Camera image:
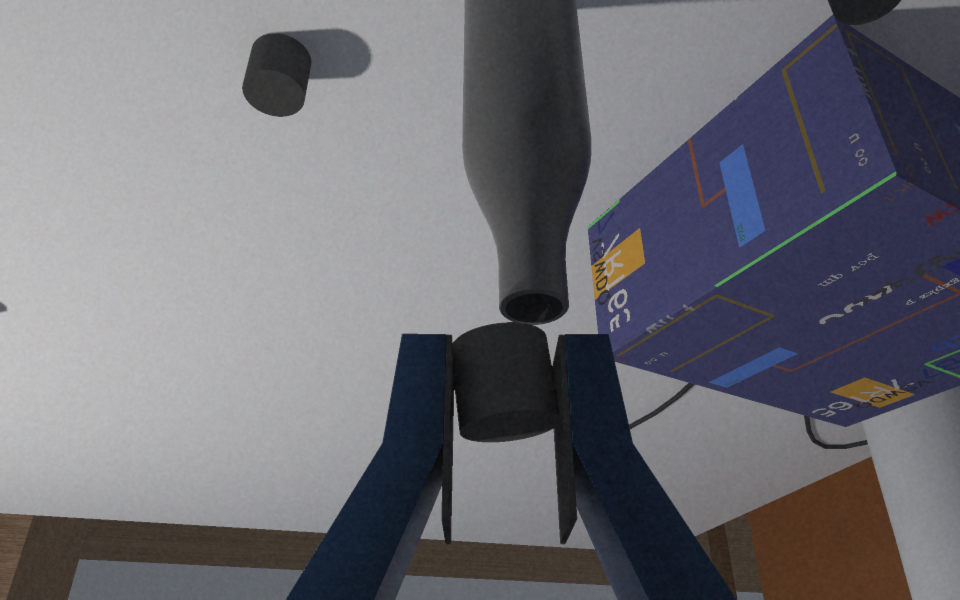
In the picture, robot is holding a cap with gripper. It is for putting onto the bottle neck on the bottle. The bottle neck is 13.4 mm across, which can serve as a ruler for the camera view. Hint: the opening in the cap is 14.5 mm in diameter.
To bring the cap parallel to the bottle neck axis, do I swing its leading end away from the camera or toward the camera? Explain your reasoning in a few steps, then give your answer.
Leading end at (498, 342)
10 mm back along its center line: (505, 393)
If it were straight, that would be at (499, 392)
The difference has a component of 1.9 px away from the camera
At about 2.3 px/mm, that's 1.9 / 2.3 = 0.8 mm
Its back end leans asin(0.8 / 10) = 5° that way, so its leading end points toward the camera
Answer: away
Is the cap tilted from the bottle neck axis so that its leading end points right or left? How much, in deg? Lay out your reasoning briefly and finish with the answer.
Leading end at (498, 342)
10 mm back along its center line: (505, 393)
If it were straight, that would be at (499, 392)
The difference has a component of 6.4 px right
At about 5.62 px/mm, that's 6.4 / 5.62 = 1.1 mm
Its back end leans asin(1.1 / 10) = 6° that way, so its leading end points left
Answer: left, 6°
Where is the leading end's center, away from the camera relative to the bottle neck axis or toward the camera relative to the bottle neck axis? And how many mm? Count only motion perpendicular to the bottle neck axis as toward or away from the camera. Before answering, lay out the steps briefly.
Leading end at (498, 342), bottle neck at (534, 308)
Gap along the axis ≈ 7.9 mm
Pushed straight on, it lands at (497, 306)
Its miss has a component of 3.5 px toward the camera
Scale that way ≈ 2.68 px/mm
Offset = 3.5 / 2.68 = 1.3 mm
Answer: toward, 1.3 mm
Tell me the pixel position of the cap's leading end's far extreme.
(499, 360)
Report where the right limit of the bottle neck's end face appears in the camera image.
(569, 307)
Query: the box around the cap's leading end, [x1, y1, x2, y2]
[450, 321, 546, 361]
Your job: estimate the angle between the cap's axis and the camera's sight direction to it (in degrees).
67°
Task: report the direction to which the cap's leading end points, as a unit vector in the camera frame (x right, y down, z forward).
[-0.12, -0.88, 0.45]
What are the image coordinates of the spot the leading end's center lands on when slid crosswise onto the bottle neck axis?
(535, 345)
